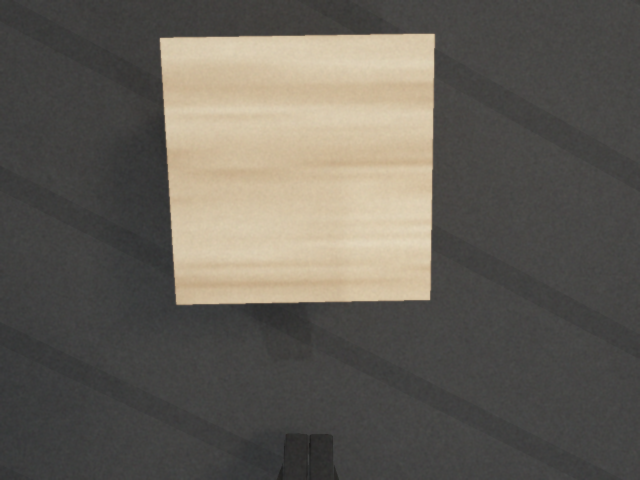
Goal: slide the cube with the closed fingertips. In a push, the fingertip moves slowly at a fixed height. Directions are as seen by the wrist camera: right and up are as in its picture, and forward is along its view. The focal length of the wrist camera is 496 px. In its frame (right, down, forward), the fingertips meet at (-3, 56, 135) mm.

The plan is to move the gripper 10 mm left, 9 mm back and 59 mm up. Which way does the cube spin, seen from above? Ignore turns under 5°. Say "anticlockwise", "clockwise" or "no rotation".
clockwise
